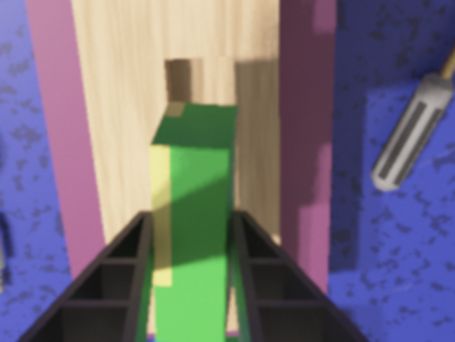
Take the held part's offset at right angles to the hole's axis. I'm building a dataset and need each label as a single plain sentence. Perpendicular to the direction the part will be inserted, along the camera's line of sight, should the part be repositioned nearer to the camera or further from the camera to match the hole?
It should be repositioned nearer to the camera.

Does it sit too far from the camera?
Yes.

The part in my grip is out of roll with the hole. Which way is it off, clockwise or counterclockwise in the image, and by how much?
Clockwise, by 4°.

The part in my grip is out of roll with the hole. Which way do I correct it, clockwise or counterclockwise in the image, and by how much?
Counterclockwise, by 4°.

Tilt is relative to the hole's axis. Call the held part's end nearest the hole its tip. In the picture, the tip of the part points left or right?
right

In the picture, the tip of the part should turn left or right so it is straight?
left
